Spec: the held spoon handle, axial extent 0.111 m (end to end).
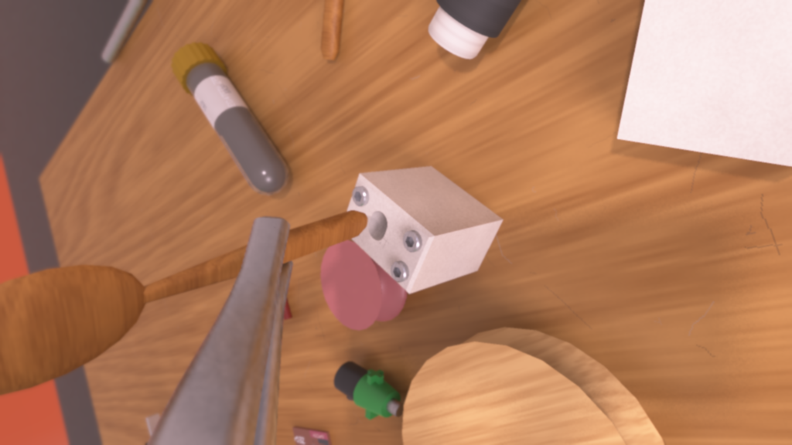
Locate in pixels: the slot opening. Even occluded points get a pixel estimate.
[377, 225]
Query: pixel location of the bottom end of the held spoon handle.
[363, 220]
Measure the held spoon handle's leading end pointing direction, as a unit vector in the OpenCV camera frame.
[0.67, -0.25, 0.70]
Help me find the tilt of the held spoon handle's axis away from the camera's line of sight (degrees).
49°
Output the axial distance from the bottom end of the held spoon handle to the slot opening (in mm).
8.4 mm
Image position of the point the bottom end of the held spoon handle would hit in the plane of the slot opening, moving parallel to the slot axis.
[382, 216]
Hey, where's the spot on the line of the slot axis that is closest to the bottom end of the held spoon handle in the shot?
[358, 229]
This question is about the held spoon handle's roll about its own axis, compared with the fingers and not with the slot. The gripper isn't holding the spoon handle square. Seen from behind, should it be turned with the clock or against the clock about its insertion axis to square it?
It should be turned with the clock.
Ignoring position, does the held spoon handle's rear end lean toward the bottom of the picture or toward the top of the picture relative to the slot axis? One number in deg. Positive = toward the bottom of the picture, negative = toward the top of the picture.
6
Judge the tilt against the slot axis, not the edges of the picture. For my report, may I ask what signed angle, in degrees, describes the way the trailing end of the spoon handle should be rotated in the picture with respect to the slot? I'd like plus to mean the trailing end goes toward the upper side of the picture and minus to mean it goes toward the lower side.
+6°
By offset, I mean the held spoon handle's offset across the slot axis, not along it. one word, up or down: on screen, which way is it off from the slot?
up
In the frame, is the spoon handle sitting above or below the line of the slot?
Above
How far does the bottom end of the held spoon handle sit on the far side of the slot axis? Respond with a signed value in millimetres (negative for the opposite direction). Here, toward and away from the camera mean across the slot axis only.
-2.8
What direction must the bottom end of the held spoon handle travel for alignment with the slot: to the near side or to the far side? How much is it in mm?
Far side, 2.8 mm
